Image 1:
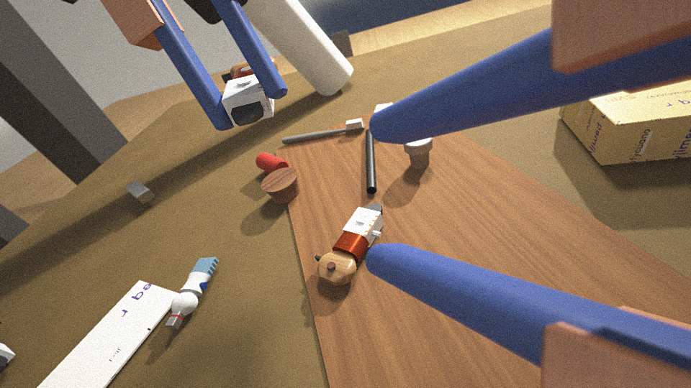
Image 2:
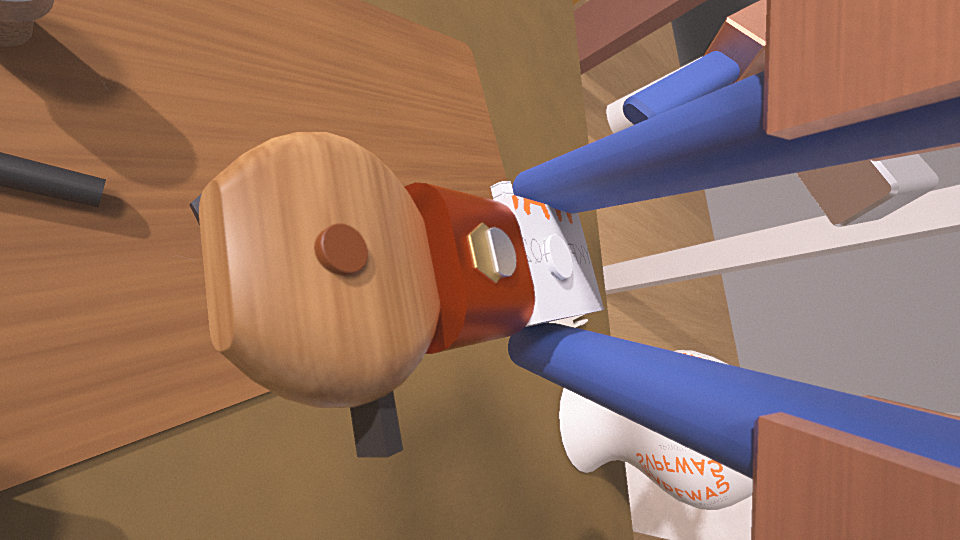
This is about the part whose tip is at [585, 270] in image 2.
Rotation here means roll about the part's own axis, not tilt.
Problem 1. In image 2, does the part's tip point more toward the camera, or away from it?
away
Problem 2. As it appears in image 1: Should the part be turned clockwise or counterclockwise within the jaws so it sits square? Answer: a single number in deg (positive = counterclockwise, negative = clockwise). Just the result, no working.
17
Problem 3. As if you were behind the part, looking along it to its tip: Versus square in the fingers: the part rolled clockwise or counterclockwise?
counterclockwise
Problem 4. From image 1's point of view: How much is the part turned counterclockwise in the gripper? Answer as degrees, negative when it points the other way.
-17
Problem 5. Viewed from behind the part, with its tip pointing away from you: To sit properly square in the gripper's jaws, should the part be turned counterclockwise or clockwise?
clockwise
